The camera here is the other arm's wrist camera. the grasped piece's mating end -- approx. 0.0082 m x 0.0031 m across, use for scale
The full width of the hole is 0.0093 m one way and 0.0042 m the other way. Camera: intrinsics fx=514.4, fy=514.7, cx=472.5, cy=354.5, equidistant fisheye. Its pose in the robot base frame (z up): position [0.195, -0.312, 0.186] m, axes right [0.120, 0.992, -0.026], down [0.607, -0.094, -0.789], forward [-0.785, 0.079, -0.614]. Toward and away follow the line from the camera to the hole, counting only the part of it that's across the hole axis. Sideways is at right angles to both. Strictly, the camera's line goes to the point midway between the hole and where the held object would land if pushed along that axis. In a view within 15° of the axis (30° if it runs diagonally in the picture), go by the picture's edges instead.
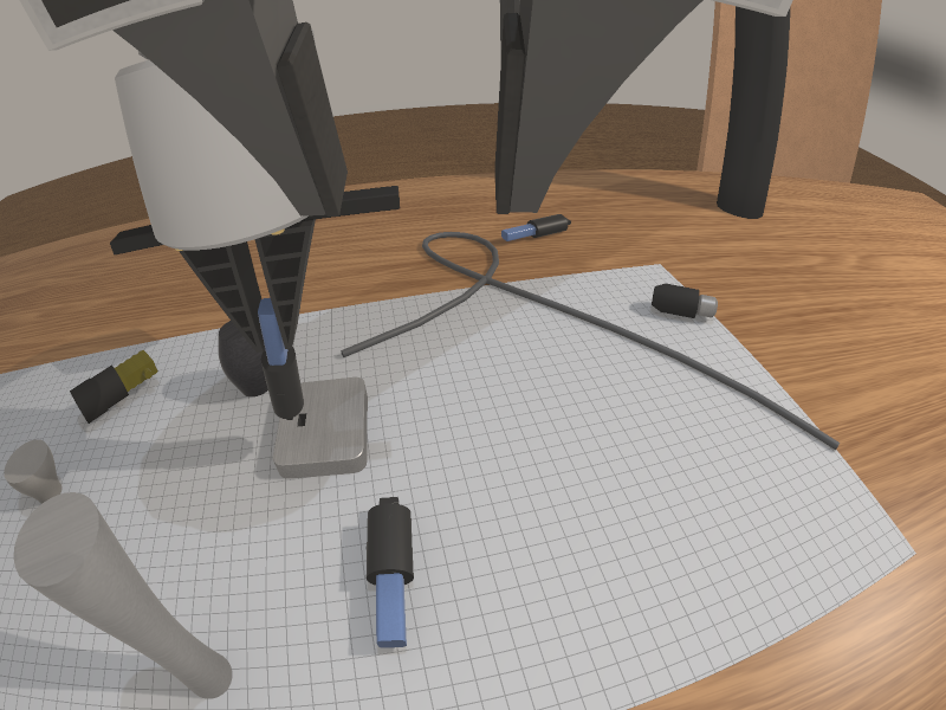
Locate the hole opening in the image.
(301, 419)
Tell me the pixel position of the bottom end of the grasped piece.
(290, 413)
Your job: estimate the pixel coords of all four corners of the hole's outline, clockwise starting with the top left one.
(298, 413), (306, 413), (304, 426), (296, 426)
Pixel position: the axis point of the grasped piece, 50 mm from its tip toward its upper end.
(274, 337)
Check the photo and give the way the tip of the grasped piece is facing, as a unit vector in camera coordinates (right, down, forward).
[-0.12, 0.71, 0.70]
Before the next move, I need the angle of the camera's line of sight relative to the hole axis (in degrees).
48°
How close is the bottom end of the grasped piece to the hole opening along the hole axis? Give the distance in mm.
12.4 mm
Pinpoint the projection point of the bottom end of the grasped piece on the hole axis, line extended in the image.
(295, 401)
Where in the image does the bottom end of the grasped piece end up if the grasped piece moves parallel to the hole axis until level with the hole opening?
(297, 431)
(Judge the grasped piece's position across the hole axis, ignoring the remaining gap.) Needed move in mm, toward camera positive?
-7.1 mm
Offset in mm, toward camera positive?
7.1 mm
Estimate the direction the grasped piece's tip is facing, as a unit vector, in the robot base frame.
[-0.13, -0.13, -0.98]
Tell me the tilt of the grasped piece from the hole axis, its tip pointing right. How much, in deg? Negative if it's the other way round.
-4
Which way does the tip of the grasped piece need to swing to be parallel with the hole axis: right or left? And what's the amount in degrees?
Right, 4°
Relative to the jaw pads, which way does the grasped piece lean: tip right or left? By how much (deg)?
Left, 7°
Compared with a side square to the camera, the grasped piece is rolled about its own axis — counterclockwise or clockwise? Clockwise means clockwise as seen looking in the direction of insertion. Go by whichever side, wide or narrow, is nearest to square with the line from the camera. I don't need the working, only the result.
Clockwise
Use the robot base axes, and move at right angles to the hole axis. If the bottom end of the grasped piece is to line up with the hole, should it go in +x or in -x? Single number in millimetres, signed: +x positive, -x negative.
-8.2
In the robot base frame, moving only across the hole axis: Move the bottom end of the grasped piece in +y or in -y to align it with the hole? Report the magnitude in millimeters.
+y, 1.5 mm
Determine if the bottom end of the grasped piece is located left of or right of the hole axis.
Left
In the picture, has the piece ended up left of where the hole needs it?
Yes
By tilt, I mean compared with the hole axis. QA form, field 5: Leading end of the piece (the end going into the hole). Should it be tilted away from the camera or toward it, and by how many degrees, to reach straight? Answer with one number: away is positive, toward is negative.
-10°
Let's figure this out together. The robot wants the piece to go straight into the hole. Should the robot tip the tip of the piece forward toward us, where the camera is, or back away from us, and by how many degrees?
Forward toward us, 10 degrees.
